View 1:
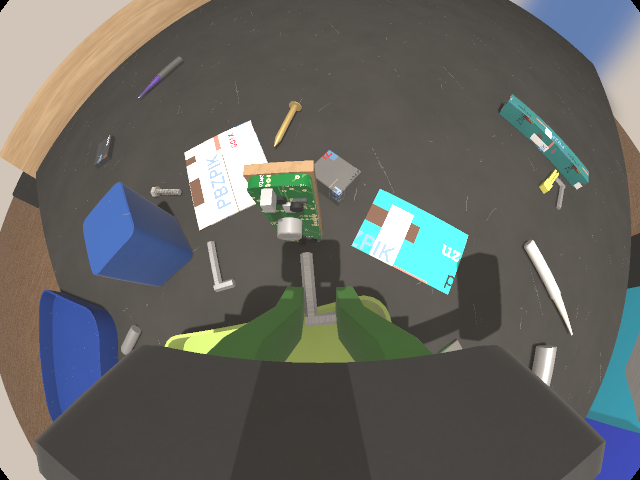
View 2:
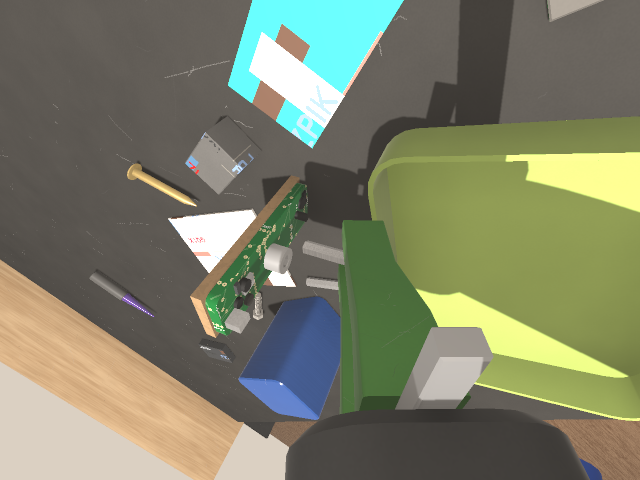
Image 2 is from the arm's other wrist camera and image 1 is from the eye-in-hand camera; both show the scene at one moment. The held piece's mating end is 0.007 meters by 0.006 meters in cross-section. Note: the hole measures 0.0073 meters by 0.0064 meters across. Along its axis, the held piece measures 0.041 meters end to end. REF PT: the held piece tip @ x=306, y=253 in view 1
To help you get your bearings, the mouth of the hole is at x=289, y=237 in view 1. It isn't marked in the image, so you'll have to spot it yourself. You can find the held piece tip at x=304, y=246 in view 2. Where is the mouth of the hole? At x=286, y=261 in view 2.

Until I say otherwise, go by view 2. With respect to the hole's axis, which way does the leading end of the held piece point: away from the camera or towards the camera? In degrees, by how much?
6° away
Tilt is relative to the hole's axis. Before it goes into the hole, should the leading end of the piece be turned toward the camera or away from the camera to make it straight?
toward
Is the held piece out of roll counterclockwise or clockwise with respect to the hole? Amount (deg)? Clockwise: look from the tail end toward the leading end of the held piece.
Hard to tell from this view: somewhere between 22° clockwise and 6° counterclockwise. A closer look or another angle would help.
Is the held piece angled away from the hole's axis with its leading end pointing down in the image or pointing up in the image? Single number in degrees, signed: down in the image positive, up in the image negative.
1
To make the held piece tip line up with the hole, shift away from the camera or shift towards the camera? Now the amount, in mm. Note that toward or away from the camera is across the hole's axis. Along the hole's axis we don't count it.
3.3 mm away
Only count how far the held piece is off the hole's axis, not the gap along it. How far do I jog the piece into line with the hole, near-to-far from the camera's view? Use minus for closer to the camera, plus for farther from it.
+3.3 mm
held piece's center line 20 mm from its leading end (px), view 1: x=308, y=287
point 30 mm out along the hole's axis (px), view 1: x=288, y=291
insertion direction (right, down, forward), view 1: [0.00, -0.97, 0.25]
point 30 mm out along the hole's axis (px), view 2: x=341, y=279
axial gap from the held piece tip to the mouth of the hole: 8.1 mm
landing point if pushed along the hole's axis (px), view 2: x=290, y=242
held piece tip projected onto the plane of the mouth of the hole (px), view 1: x=306, y=239
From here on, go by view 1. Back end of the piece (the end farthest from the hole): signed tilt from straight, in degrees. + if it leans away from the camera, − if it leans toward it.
-4°
